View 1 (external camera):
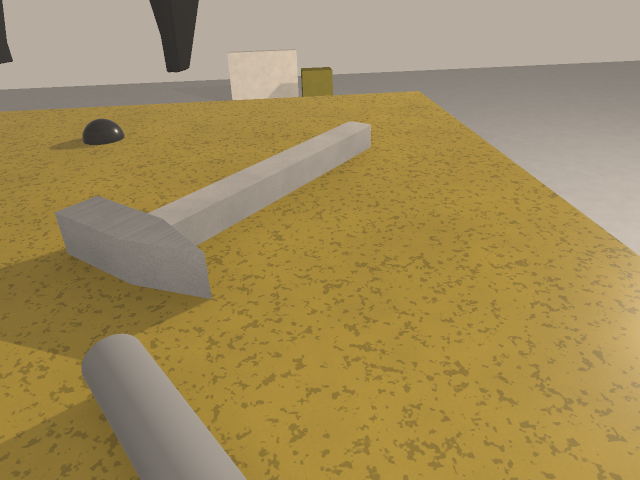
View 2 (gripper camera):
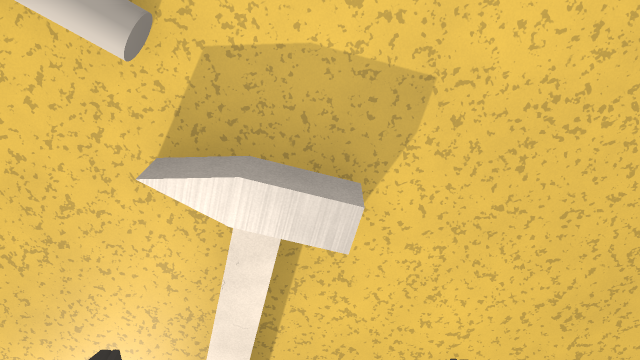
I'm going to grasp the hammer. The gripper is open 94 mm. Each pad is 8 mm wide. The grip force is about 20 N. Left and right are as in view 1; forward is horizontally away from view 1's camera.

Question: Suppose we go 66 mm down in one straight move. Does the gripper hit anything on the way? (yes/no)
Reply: no
